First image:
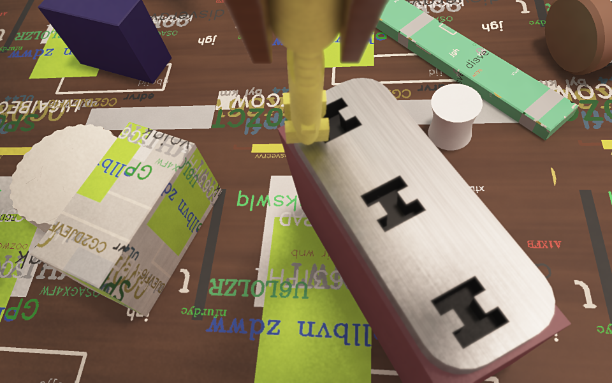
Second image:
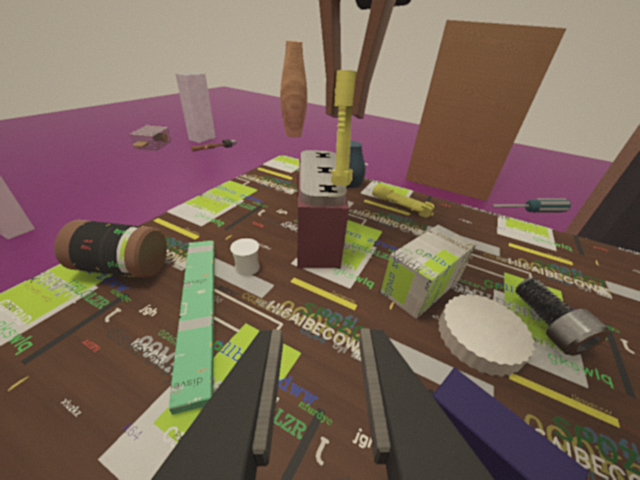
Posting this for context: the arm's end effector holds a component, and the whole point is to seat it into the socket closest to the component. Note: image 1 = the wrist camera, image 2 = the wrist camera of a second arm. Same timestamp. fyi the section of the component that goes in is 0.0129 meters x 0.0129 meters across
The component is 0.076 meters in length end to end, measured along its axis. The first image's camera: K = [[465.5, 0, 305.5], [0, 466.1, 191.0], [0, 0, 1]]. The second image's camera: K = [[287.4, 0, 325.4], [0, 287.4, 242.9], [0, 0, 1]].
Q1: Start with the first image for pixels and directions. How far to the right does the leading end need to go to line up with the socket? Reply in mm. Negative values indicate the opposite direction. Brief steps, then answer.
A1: Leading end at [305, 126], socket at [333, 119]
Gap along the axis ≈ 3.8 mm
Pushed straight in, it lands at [307, 133]
Its miss has a component of 28.3 px to the left
Scale that way ≈ 3.05 px/mm
Offset = 28.3 / 3.05 = 9.3 mm
So: 9.3

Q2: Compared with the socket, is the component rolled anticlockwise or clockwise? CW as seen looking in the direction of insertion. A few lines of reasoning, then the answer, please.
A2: Across its leading end, its midline runs from [289, 127] to [321, 125]
Matched to the socket, that would run from [291, 133] to [320, 120]
So it's rolled about 23° clockwise
So: clockwise

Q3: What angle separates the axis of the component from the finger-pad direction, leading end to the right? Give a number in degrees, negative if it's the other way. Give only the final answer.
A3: 0

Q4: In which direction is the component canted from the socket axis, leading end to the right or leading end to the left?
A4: left

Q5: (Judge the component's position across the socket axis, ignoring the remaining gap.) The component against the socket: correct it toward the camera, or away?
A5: away

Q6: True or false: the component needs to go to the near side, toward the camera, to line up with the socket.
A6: False

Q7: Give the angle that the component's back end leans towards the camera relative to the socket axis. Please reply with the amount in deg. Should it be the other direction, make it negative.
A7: 13
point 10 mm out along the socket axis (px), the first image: [331, 99]
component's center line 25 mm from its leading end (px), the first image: [305, 86]
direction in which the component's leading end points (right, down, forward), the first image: [0.00, 0.30, 0.95]
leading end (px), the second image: [341, 184]
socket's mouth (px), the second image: [328, 188]
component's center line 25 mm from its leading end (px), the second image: [343, 150]
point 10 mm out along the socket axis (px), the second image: [329, 176]
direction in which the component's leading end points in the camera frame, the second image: [-0.04, 0.92, 0.39]
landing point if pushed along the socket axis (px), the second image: [340, 188]

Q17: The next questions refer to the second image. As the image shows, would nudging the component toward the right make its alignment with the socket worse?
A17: Yes

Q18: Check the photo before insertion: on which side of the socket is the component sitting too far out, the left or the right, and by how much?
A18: The right, 9.9 mm
